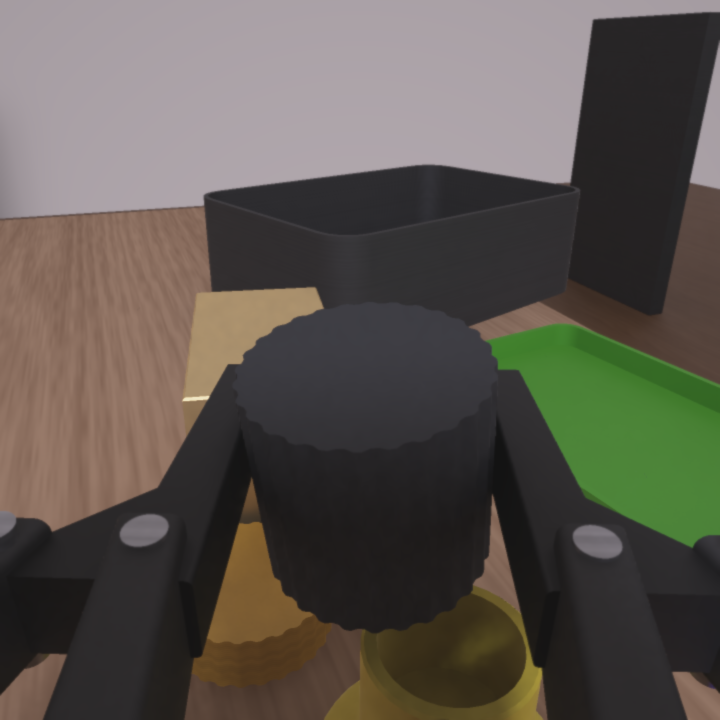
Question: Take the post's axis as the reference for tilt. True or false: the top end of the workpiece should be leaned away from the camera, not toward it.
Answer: True
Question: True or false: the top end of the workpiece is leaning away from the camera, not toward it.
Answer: False
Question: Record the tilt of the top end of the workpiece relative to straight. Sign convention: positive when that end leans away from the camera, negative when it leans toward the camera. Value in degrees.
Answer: -9°
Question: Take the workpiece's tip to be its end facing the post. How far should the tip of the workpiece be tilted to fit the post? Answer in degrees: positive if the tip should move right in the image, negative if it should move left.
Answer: -4°
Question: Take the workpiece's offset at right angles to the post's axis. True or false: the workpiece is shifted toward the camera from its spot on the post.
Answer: False
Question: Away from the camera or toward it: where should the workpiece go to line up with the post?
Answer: Toward it
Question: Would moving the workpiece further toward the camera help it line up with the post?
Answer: Yes
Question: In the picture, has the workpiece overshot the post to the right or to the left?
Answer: It has overshot to the left.
